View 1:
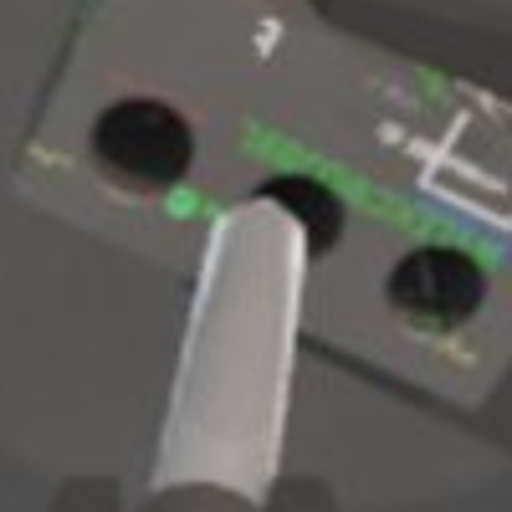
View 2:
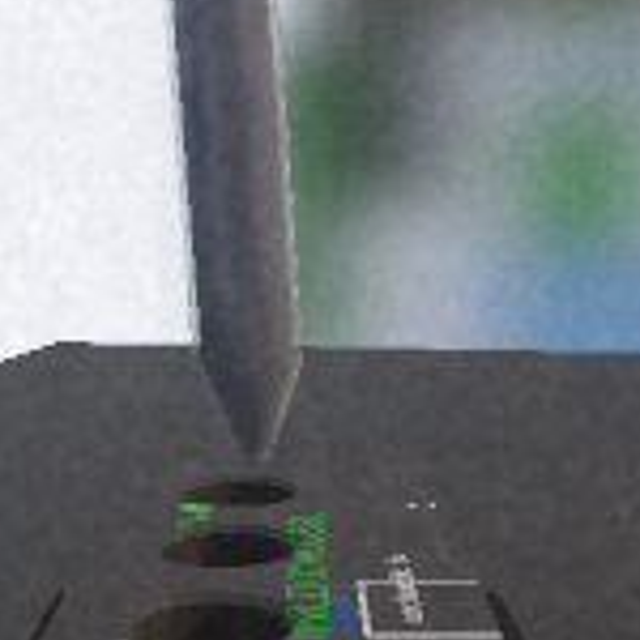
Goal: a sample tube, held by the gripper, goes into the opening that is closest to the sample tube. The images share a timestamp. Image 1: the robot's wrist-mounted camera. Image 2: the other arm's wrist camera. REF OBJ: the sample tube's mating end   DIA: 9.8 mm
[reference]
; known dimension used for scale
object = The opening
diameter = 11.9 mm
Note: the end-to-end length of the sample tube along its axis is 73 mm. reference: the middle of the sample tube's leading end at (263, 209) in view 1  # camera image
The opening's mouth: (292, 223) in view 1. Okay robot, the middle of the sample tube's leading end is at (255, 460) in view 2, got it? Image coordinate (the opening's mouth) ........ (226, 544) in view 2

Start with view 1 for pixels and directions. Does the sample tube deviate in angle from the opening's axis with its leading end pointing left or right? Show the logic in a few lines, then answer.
Leading end at (263, 209)
50 mm back along its center line: (217, 463)
If it were straight, that would be at (277, 452)
The difference has a component of 61.3 px left
At about 11.96 px/mm, that's 61.3 / 11.96 = 5.1 mm
Its rear end leans asin(5.1 / 50) = 6° that way, so its leading end points right
Answer: Right
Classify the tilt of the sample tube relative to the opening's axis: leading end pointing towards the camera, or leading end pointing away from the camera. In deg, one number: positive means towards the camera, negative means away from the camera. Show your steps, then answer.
Leading end at (263, 209)
50 mm back along its center line: (217, 463)
If it were straight, that would be at (277, 452)
The difference has a component of 8.0 px away from the camera
At about 10.05 px/mm, that's 8.0 / 10.05 = 0.8 mm
Its rear end leans asin(0.8 / 50) = 1° that way, so its leading end points towards the camera
Answer: 1
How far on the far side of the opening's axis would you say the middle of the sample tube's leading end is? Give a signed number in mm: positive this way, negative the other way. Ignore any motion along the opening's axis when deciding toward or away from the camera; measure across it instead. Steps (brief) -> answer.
View 1: leading end at (263, 209), opening at (292, 223)
View 2: leading end at (255, 460), opening at (226, 544)
Let g be the gap along the axis, d the offset away from view 1's camera, and s the offset to the right in view 1
s ≈ -3.1 mm
In view 1 it looks -1.9 mm out along the axis: 0.41 g + 0.91 d + 0.02 s = -1.9
In view 2 it looks 7.6 mm out along the axis: 0.96 g - 0.14 d - 0.25 s = 7.6
Solving: g = 6.4 mm, d = -4.9 mm
Answer: -4.9
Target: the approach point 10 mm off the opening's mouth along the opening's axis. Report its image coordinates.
(296, 261)
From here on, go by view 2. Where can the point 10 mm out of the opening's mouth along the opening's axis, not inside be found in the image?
(224, 433)
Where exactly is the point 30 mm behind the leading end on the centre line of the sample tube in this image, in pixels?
(229, 120)
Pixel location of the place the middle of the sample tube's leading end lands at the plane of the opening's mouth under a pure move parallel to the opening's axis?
(256, 528)
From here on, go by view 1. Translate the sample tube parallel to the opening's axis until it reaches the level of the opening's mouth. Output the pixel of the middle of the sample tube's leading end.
(262, 186)
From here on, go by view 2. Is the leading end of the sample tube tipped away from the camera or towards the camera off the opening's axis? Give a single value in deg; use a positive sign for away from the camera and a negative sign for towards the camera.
-5
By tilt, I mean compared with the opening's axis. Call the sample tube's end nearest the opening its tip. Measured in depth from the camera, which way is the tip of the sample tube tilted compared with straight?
Toward the camera
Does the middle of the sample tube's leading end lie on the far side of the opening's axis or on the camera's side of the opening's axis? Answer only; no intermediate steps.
Far side
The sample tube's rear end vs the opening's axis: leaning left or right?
Left
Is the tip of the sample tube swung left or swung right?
It's swung right.
